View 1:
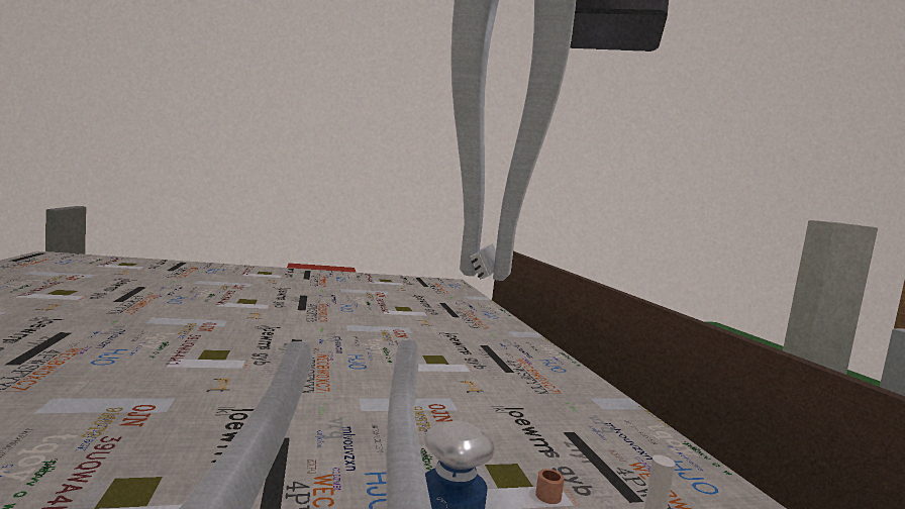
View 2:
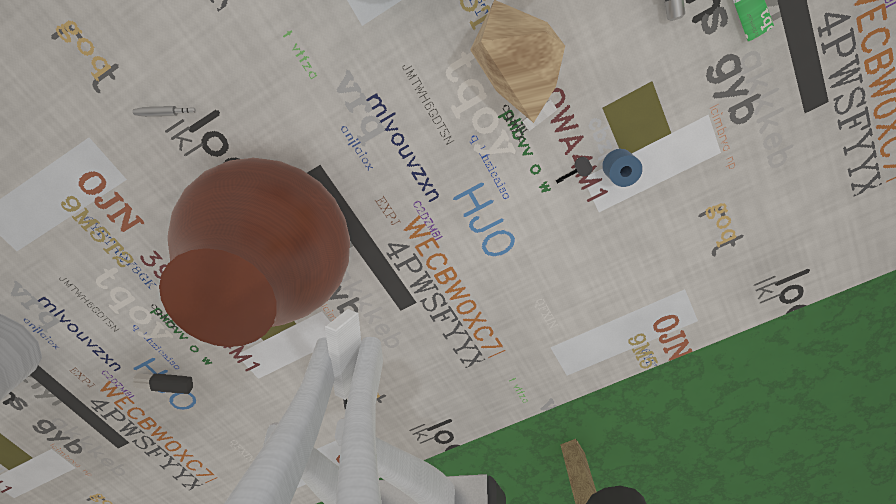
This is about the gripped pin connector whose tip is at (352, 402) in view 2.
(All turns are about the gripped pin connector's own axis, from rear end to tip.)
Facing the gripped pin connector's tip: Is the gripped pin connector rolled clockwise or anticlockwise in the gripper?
Anticlockwise
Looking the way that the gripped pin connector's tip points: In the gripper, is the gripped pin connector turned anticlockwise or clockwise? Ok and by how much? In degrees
30 deg clockwise
